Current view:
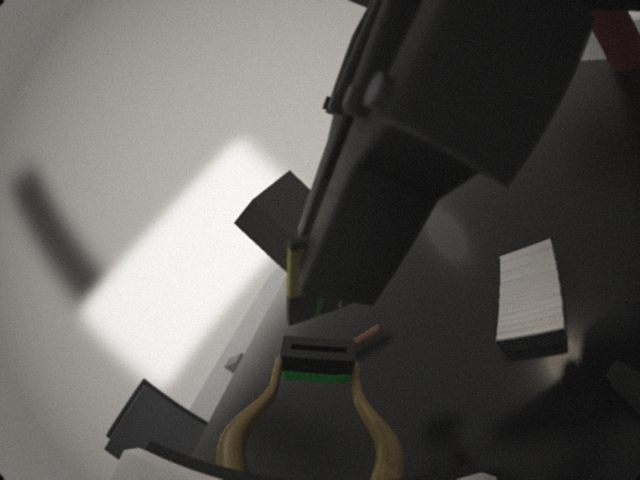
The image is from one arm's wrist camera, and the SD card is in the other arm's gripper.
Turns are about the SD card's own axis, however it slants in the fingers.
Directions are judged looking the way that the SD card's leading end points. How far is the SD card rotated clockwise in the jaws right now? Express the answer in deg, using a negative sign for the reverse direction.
-22.8

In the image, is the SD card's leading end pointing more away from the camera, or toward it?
away
